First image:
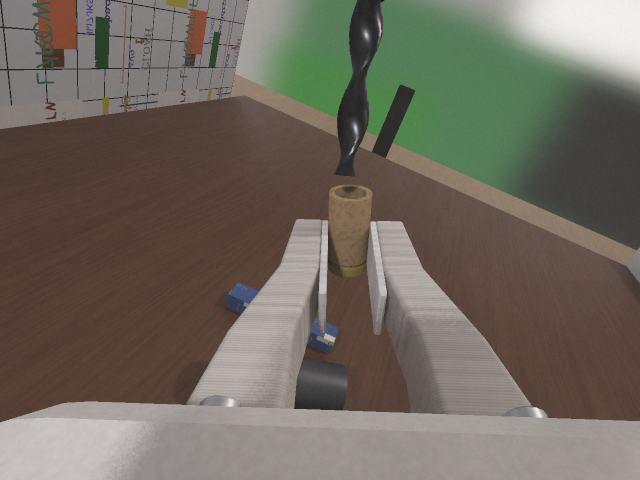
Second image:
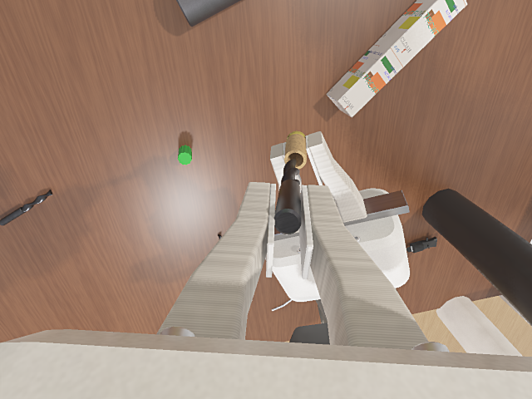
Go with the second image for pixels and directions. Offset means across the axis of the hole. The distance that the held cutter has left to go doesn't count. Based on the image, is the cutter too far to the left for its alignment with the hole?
Yes
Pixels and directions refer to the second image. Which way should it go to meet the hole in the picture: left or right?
Right
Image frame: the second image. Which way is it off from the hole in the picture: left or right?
Left
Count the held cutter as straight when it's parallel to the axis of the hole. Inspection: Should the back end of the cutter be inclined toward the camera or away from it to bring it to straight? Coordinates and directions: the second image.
The back end should be inclined 18° away from the camera.
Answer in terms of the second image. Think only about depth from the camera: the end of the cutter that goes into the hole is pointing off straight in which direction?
Away from the camera
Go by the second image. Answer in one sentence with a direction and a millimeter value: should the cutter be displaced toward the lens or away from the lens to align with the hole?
It should be displaced 0.8 mm toward the lens.
